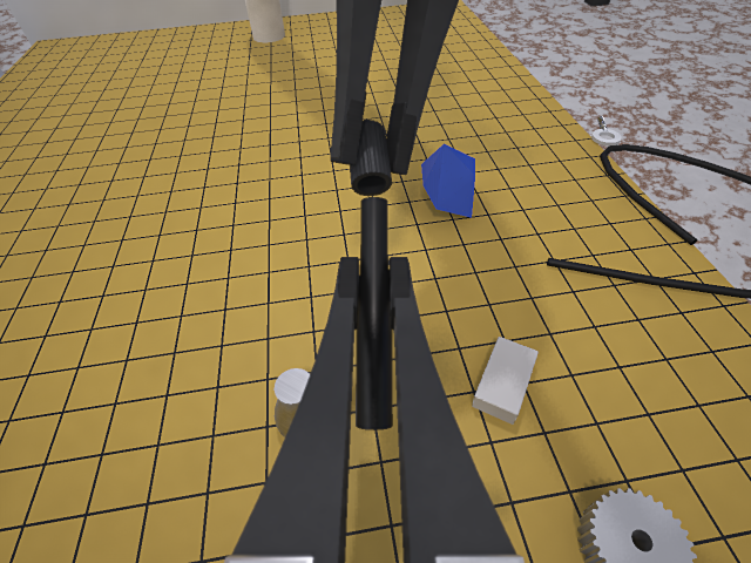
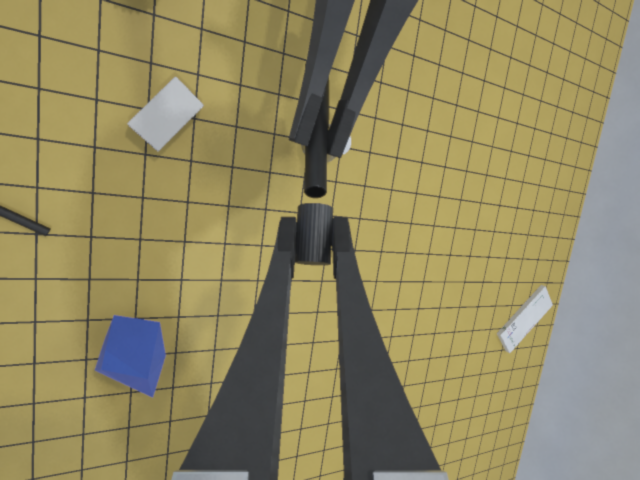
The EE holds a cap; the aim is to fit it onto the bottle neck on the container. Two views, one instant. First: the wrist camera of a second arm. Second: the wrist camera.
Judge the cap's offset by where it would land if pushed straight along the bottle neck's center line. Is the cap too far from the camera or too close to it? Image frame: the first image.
Too far from the camera, by 2 mm.
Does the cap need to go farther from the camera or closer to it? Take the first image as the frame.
Closer to the camera, by 2 mm.
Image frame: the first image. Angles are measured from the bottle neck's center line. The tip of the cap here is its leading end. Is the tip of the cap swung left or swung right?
It's swung right.
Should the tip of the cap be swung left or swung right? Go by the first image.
It should be swung left.
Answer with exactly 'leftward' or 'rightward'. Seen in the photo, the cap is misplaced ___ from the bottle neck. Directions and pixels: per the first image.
leftward
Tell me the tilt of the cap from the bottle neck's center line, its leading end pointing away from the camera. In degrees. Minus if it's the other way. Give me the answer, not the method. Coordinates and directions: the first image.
-16.5
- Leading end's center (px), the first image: (371, 184)
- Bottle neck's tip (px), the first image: (374, 200)
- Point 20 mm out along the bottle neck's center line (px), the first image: (374, 153)
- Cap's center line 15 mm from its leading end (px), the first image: (368, 155)
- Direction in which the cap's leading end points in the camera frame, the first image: [0.10, 0.92, -0.38]
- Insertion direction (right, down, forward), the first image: [0.00, 0.99, -0.11]
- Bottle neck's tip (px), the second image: (315, 192)
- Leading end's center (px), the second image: (315, 207)
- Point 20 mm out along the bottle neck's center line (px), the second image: (315, 228)
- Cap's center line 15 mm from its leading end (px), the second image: (313, 238)
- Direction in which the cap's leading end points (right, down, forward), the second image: [0.05, -0.98, 0.17]
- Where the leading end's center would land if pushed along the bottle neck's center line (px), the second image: (315, 194)
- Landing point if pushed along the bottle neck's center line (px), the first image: (371, 202)
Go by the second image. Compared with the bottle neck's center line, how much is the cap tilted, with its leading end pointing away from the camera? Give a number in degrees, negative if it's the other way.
-17.2
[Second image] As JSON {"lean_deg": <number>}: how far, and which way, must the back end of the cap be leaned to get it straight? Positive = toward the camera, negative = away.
{"lean_deg": 17.2}
